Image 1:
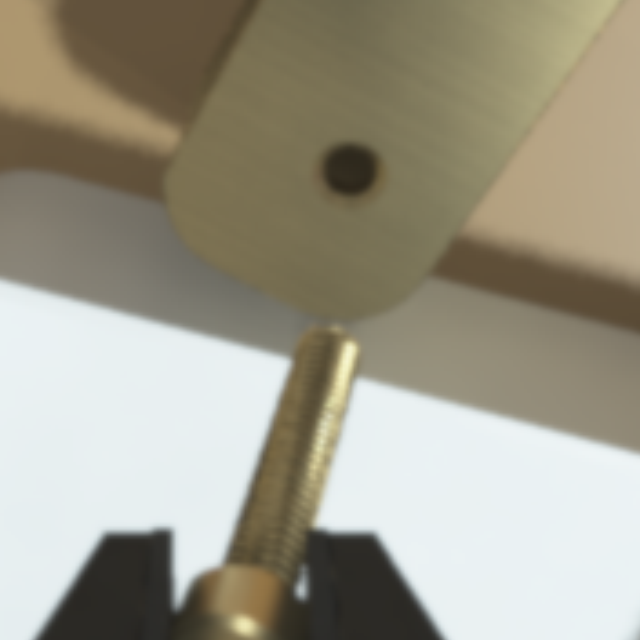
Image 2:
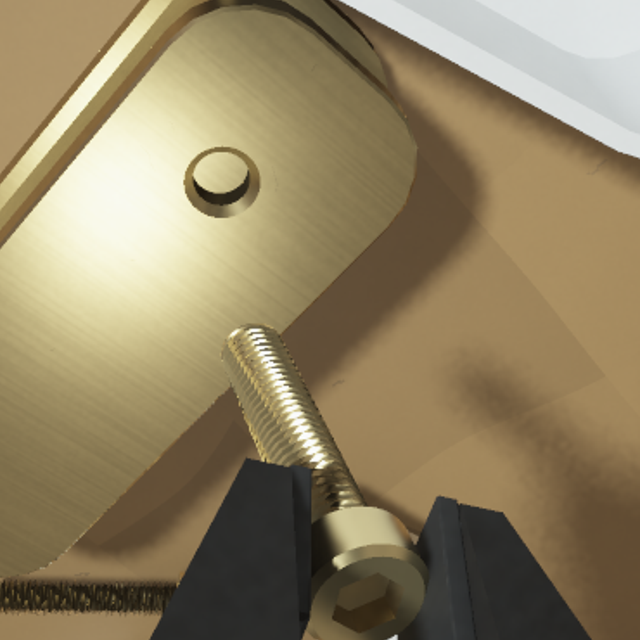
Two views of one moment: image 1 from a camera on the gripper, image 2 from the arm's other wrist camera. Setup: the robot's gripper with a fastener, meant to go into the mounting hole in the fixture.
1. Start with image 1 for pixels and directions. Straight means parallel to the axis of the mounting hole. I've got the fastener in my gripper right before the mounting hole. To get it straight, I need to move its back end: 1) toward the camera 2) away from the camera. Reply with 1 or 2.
1

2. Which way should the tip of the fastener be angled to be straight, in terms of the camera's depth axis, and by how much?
Away from the camera, 4°

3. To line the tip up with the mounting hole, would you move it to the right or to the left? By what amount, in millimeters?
Right, 0.6 mm

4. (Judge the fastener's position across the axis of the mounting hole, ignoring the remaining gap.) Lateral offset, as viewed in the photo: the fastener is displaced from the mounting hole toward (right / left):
Left

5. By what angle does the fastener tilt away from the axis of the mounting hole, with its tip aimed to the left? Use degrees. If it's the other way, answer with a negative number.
-8

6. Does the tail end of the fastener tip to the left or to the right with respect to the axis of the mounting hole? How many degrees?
Left, 8 deg

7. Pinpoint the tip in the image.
x=329, y=350

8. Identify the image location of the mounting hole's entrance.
x=349, y=175

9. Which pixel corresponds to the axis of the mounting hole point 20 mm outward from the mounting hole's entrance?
x=343, y=264

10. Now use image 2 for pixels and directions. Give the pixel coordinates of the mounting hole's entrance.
x=222, y=183

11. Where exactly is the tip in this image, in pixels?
x=251, y=350

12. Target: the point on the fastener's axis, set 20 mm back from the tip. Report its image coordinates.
x=310, y=478

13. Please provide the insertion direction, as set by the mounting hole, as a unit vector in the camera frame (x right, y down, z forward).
[-0.12, -0.59, 0.80]

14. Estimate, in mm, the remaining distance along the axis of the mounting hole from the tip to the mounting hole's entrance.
35.2 mm

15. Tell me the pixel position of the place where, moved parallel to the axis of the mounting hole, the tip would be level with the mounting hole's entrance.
x=227, y=184

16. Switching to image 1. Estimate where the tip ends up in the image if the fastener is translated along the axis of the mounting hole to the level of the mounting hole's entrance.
x=344, y=175
